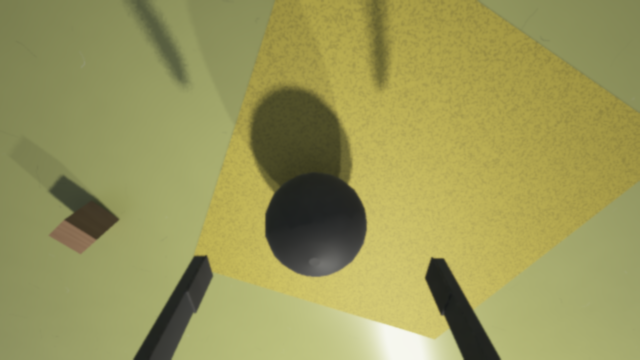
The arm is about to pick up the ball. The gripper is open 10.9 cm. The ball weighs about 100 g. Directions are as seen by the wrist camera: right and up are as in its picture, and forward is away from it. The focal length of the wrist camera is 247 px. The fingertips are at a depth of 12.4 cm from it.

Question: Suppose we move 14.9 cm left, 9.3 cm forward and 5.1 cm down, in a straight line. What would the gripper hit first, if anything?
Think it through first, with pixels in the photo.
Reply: Path of the gripper's tip: (319, 266) to (149, 287)
Height above the table: 7.9 cm to 2.4 cm
After 5.4 cm, a finger hits the ball at (337, 268).
Answer: The ball

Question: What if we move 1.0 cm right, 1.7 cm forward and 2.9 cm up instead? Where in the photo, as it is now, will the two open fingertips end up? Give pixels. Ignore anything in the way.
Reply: (241, 204) and (432, 206)

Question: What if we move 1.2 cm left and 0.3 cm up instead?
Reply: (185, 260) and (402, 262)

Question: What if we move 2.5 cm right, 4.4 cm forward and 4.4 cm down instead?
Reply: (275, 307) and (435, 309)
